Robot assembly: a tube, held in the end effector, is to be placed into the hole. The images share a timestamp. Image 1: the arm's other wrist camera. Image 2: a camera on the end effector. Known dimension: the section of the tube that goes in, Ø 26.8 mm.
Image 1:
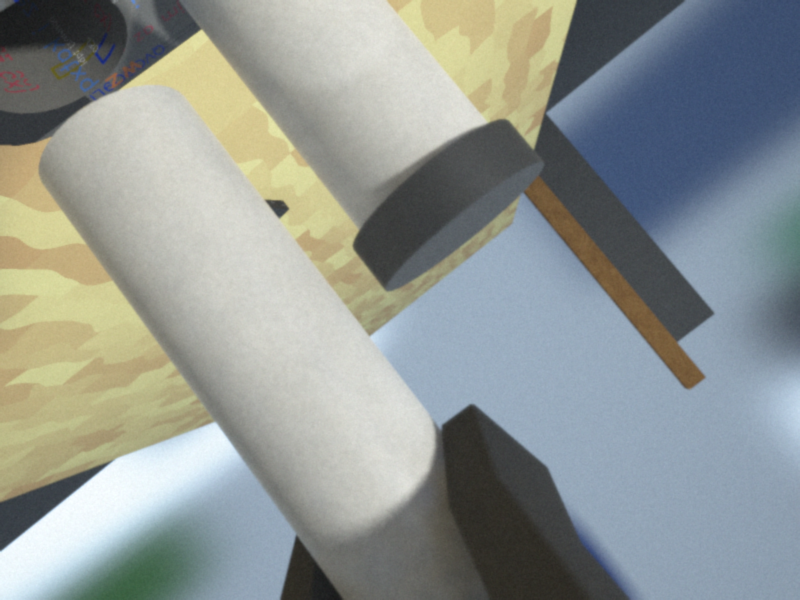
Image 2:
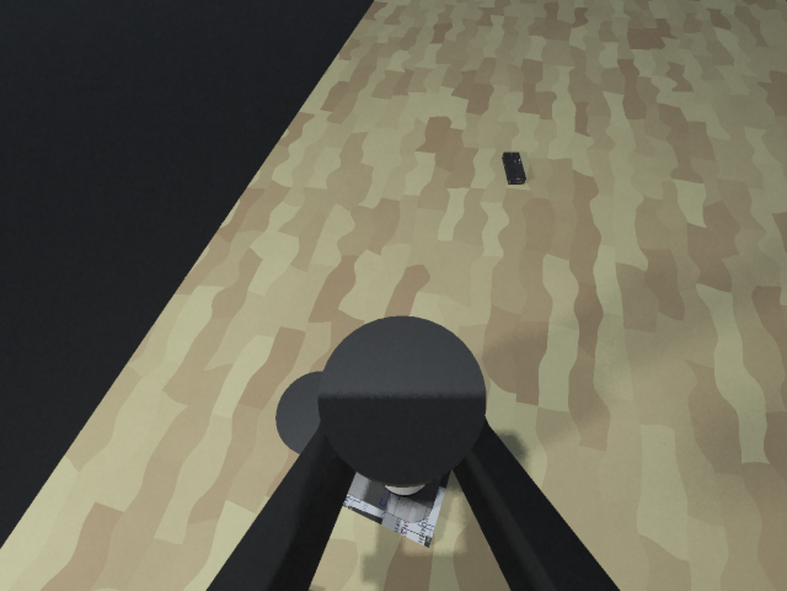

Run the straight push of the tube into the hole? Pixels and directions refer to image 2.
Yes. It's lined up and straight, so slide it straight in.
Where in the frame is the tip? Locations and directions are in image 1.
[115, 139]
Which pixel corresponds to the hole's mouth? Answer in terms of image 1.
[52, 55]
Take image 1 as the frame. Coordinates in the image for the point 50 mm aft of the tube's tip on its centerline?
[295, 380]
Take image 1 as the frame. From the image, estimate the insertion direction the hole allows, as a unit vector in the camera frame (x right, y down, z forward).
[-0.61, -0.78, 0.11]
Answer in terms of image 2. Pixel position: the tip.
[404, 463]
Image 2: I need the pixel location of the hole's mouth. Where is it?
[404, 467]
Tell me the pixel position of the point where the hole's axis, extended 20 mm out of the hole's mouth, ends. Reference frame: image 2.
[404, 462]
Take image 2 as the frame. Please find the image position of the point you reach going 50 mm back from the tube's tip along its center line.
[403, 446]
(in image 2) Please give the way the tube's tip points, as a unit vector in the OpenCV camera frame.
[0.03, 0.52, 0.85]
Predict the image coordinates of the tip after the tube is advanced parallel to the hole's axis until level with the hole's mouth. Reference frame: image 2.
[404, 467]
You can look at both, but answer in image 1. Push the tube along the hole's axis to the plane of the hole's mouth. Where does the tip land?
[52, 55]
